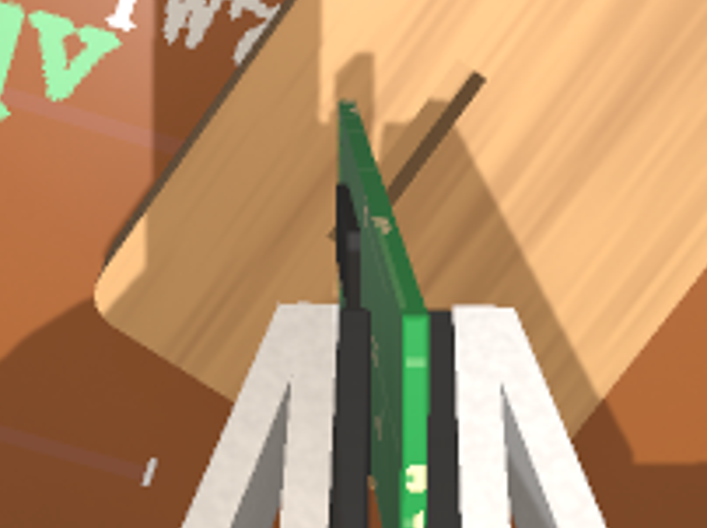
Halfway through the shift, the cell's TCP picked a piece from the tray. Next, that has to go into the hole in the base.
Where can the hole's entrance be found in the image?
(406, 158)

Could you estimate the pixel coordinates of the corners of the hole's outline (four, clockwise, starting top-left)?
(457, 58), (487, 79), (356, 256), (326, 236)

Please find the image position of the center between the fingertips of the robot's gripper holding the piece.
(395, 344)

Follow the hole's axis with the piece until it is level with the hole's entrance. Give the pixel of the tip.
(344, 175)

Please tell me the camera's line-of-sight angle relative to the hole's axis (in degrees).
20°

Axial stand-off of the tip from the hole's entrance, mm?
7.4 mm

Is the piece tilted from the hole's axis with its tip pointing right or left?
left

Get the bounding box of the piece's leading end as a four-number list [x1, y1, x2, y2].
[337, 99, 354, 306]

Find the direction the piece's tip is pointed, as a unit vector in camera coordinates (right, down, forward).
[-0.09, -0.16, 0.98]

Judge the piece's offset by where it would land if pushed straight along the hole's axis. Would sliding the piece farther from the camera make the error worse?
Yes

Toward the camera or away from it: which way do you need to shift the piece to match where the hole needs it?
Toward

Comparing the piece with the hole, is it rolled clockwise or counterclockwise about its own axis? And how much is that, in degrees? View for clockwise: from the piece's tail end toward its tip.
counterclockwise, 35°

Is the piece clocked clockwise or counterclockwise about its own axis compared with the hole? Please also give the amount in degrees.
counterclockwise, 35°

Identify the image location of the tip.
(346, 204)
